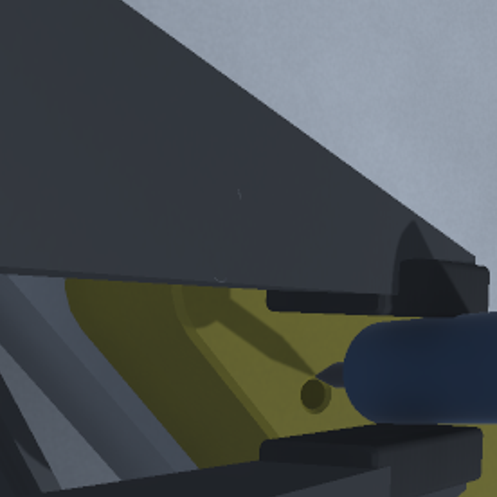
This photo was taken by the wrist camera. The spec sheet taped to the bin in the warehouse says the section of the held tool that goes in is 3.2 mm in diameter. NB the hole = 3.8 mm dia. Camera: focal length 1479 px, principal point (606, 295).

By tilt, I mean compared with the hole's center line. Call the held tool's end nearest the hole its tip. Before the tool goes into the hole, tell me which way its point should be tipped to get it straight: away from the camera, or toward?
Toward
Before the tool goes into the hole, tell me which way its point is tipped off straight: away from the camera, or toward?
Away
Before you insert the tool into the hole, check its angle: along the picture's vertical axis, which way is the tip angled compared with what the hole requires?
Down
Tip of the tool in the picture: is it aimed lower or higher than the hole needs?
lower
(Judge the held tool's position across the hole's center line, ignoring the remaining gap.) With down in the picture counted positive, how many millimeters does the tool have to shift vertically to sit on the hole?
2.2 mm
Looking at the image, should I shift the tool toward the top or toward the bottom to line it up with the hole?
Shift it toward the bottom of the image.
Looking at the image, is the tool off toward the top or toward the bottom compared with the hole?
It's off toward the top of the image.
